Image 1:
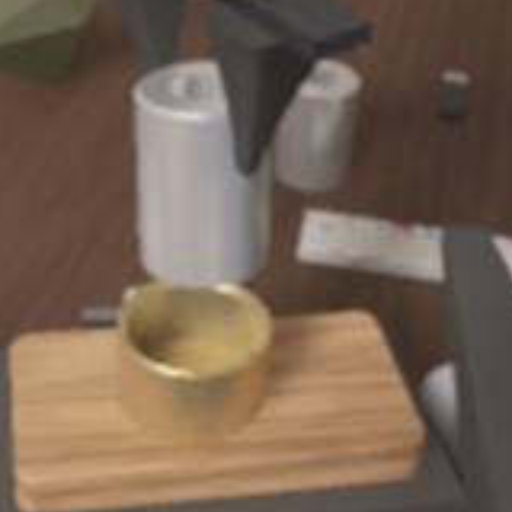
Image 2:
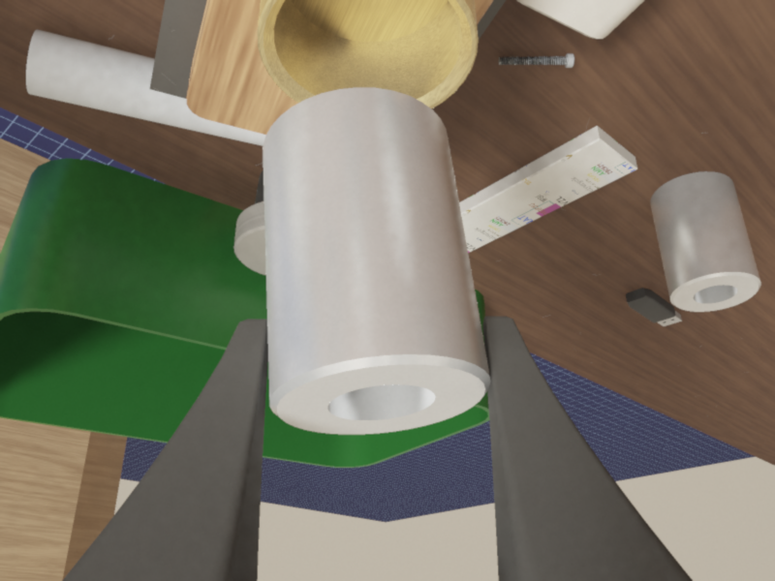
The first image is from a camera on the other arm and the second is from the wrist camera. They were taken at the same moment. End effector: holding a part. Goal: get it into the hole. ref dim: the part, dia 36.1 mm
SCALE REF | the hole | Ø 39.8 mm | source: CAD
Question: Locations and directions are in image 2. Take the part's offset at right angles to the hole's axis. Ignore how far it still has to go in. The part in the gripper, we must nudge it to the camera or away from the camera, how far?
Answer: To the camera, 0.7 mm.
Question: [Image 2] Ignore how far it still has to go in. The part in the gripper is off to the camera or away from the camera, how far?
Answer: Away from the camera, 0.7 mm.
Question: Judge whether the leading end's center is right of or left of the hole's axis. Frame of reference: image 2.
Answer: left
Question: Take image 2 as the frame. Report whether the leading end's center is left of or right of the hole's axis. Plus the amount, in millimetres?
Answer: 2.1 mm left
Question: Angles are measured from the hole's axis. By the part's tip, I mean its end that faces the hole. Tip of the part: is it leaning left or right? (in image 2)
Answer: Left.
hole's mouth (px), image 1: (194,321)
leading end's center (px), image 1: (204,253)
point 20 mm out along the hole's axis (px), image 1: (197,268)
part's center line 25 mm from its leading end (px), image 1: (203,175)
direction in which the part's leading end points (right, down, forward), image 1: [-0.01, 0.88, 0.48]
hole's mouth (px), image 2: (368,51)
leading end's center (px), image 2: (356,153)
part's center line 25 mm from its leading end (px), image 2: (367,264)
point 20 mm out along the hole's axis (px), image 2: (367,125)
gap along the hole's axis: 26.4 mm
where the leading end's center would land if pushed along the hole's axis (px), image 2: (358,53)
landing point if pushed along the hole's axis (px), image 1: (200,325)
